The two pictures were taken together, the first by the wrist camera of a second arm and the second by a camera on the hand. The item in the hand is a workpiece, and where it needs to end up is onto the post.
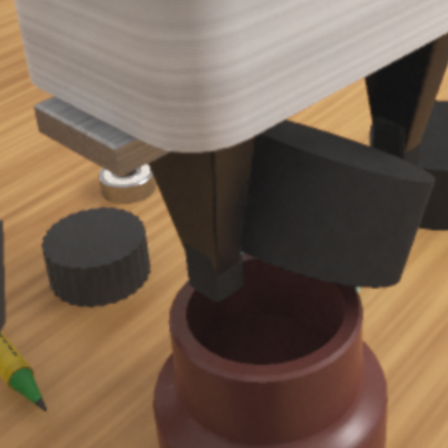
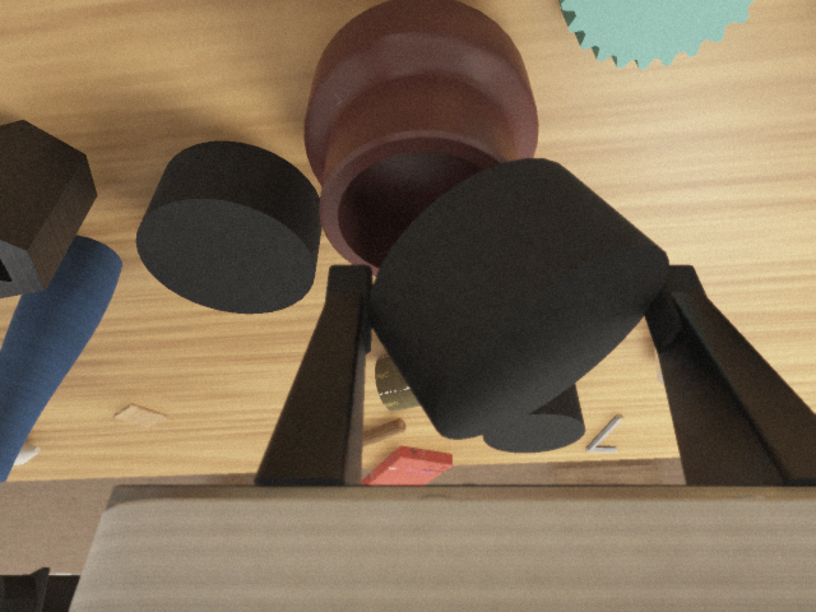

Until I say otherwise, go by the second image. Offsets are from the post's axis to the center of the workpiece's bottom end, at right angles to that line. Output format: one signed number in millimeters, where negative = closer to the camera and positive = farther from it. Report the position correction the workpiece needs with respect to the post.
-1.5

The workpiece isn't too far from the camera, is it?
Yes, it is.

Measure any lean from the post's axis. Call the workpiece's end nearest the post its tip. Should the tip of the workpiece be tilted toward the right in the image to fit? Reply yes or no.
yes

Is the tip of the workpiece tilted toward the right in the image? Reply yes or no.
no
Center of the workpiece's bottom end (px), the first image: x=297, y=243
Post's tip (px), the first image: x=265, y=307
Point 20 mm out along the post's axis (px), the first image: x=261, y=236
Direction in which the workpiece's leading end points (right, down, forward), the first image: [-0.30, 0.94, 0.14]
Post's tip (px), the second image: x=422, y=222
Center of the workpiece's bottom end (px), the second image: x=477, y=265
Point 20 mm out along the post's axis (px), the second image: x=424, y=295
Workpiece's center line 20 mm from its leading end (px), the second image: x=538, y=337
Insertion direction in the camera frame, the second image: [0.00, -0.80, 0.60]
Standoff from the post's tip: 12.2 mm
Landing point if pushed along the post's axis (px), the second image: x=472, y=223
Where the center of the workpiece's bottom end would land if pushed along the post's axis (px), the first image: x=298, y=284

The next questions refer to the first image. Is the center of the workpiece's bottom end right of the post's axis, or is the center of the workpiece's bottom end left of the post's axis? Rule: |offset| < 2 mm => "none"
Right

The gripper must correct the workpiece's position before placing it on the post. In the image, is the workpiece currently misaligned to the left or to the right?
To the right
